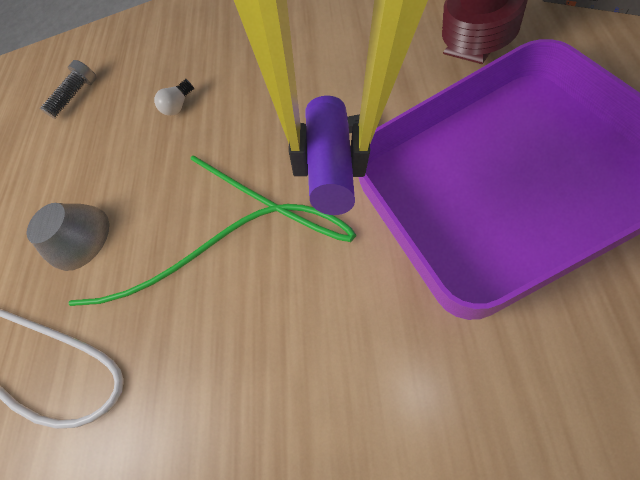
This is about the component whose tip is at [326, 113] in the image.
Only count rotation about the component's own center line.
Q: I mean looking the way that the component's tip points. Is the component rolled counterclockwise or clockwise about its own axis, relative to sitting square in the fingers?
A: Counterclockwise
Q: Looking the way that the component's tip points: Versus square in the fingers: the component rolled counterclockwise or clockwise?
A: Counterclockwise
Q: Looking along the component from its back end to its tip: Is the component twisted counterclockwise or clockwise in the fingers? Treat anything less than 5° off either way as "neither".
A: Counterclockwise
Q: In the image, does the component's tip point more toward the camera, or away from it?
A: Away
